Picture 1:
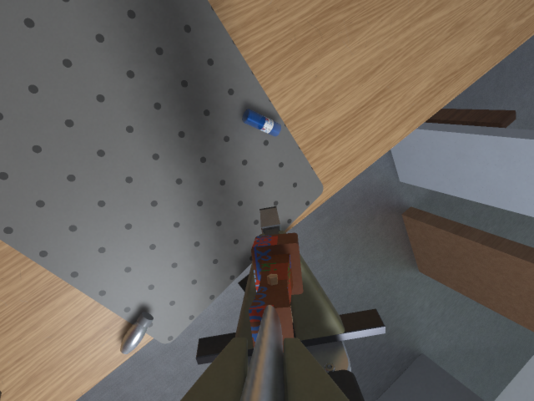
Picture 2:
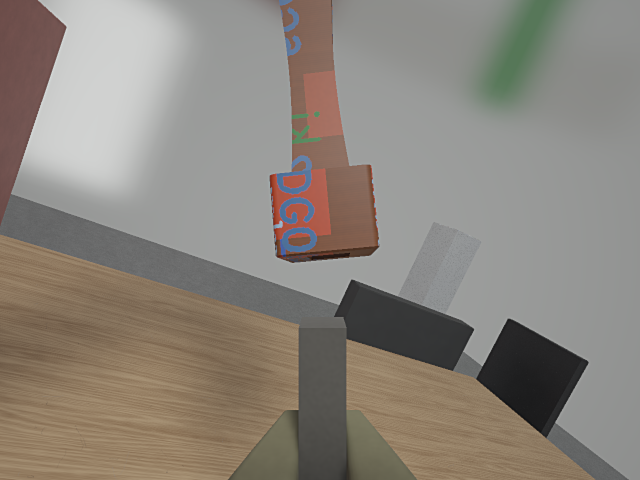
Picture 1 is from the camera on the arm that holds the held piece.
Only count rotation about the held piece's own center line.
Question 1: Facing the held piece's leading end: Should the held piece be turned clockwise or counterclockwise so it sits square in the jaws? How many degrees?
7 degrees counterclockwise
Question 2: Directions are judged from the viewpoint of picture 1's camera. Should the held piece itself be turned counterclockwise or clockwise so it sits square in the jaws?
clockwise
